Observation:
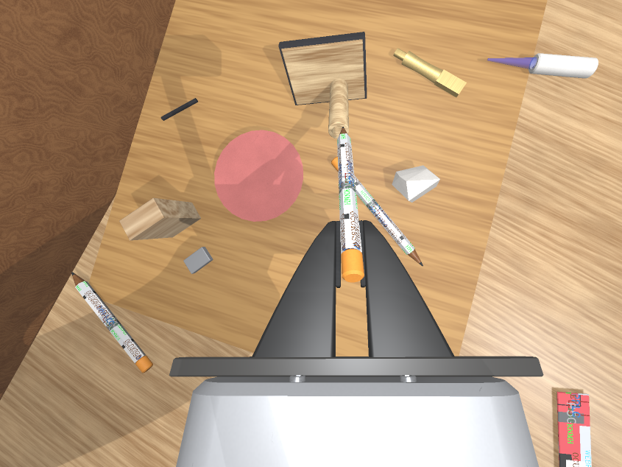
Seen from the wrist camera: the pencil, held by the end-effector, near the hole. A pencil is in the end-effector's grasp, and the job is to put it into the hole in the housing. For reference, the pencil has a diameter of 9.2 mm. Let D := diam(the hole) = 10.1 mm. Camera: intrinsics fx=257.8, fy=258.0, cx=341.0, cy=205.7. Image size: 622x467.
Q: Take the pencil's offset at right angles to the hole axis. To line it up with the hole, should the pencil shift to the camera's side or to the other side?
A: the other side
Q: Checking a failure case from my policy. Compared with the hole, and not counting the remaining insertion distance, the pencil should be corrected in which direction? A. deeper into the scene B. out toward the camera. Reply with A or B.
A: A
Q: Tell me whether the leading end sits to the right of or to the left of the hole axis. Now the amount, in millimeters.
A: 3.2 mm right
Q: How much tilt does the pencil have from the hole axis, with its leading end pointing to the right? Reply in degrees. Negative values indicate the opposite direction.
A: -2
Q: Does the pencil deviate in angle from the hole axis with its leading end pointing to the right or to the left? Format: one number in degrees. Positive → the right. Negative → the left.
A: -2
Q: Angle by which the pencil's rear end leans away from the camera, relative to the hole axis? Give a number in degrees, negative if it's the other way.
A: -9
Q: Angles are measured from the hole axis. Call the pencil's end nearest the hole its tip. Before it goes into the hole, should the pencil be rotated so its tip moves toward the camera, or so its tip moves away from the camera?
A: It should be rotated so its tip moves toward the camera.
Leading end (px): (343, 127)
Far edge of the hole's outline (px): (338, 136)
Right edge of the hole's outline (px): (345, 131)
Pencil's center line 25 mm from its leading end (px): (344, 146)
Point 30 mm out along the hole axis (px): (338, 160)
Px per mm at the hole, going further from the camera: 1.1
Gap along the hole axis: 0.2 mm
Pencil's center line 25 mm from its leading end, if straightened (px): (343, 151)
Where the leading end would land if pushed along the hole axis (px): (343, 126)
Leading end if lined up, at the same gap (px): (338, 131)
